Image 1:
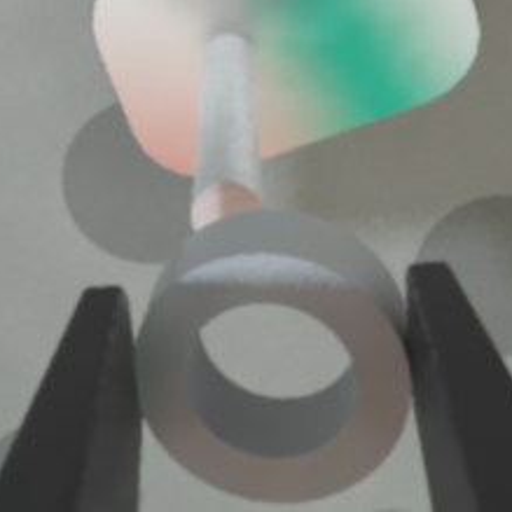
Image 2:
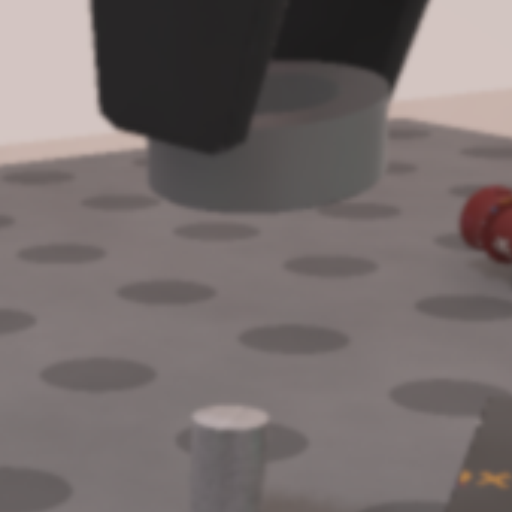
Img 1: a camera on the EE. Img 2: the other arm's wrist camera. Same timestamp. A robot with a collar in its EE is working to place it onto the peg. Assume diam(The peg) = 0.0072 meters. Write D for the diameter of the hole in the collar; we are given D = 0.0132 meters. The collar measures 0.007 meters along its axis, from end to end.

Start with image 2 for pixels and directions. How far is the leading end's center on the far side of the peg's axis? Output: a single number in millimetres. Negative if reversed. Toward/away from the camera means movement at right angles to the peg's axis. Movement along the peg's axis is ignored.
3.8

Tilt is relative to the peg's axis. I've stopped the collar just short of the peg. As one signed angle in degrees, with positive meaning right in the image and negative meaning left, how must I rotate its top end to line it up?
3°

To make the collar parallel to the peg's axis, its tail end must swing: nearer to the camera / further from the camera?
further
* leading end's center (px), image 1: (278, 326)
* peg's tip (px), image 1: (227, 215)
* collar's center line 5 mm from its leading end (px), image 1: (272, 363)
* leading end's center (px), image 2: (264, 176)
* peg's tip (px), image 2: (230, 417)
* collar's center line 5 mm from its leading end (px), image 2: (265, 119)
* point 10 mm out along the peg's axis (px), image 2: (236, 312)
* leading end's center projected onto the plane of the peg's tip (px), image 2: (251, 405)
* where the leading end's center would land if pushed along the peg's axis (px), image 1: (269, 208)

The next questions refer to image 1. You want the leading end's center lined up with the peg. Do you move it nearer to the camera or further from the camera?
further

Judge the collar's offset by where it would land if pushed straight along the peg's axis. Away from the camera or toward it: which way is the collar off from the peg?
toward
